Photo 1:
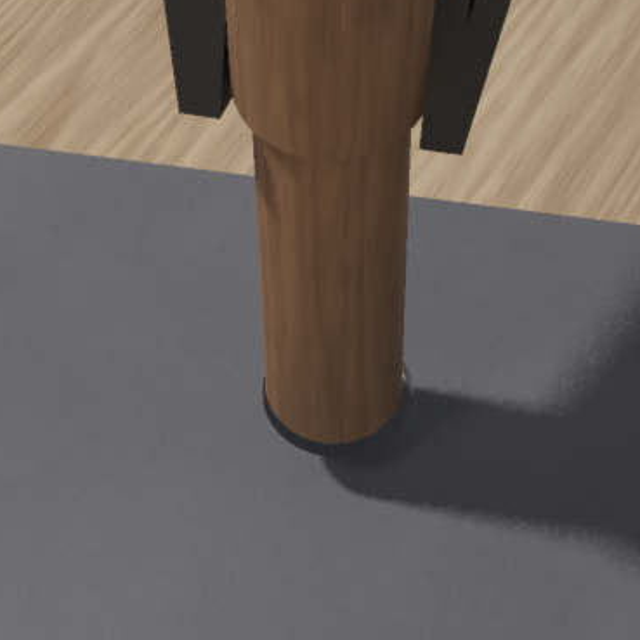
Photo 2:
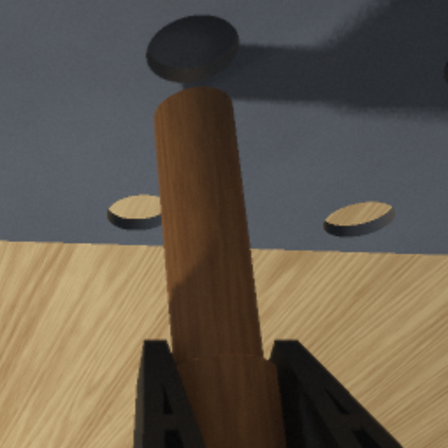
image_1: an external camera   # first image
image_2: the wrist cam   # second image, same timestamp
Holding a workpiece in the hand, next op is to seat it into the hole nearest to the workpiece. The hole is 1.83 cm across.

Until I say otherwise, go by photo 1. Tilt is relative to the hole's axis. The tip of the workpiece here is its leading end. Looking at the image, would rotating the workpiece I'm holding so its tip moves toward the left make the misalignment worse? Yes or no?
Yes

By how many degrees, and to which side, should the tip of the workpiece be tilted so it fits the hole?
2° to the right

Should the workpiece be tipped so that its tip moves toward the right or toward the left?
Its tip should move toward the right.

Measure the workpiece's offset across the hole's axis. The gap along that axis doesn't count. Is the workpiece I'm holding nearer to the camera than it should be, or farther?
It's nearer than it should be.

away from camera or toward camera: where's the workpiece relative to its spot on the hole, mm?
toward camera, 5.6 mm
